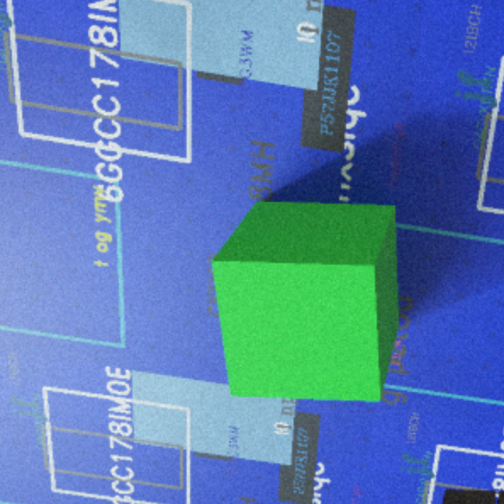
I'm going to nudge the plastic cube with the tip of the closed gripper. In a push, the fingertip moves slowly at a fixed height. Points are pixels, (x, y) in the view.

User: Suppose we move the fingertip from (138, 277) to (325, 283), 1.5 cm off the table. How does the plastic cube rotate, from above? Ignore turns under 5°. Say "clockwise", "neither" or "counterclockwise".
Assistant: neither
